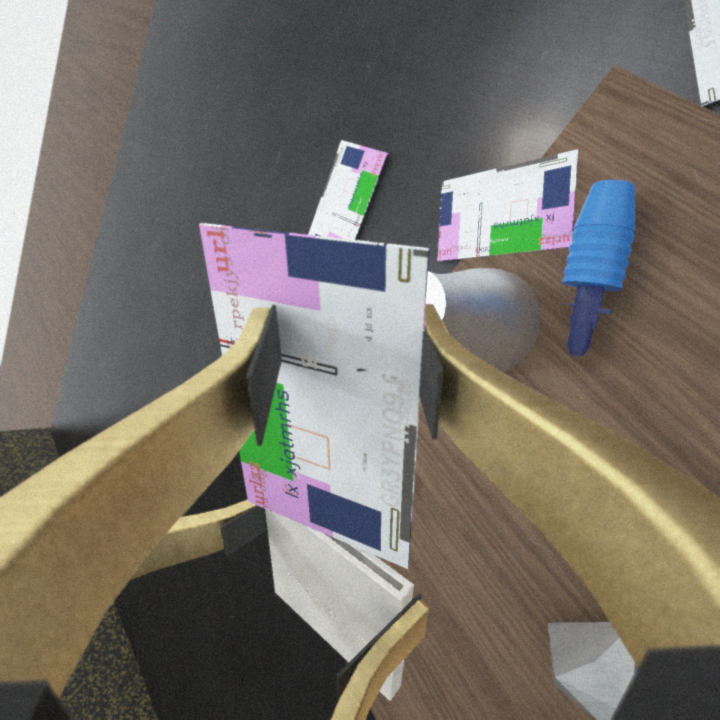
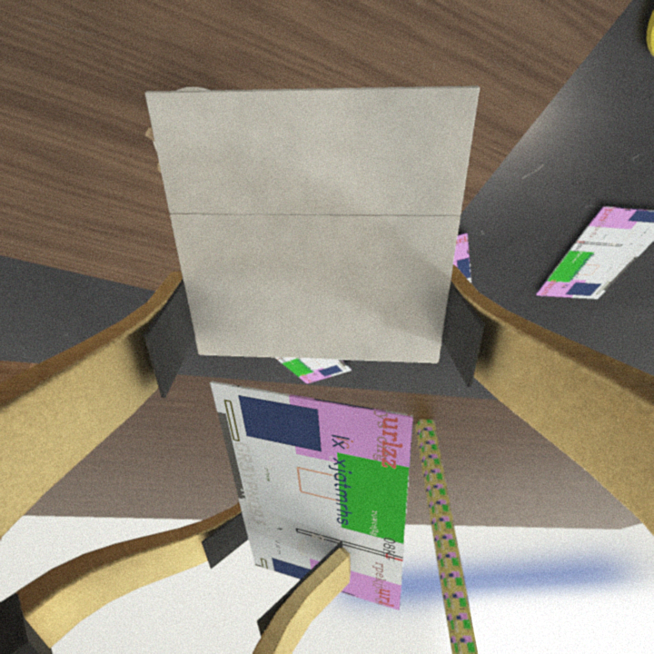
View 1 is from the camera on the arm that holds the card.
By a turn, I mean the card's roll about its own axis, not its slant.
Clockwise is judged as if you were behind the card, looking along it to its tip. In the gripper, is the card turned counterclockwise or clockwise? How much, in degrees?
clockwise, 29°

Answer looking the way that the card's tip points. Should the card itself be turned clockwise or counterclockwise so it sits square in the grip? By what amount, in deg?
counterclockwise, 29°

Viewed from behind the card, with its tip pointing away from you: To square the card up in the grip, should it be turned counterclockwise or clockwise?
counterclockwise

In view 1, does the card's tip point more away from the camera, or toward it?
away

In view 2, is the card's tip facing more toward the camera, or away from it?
toward
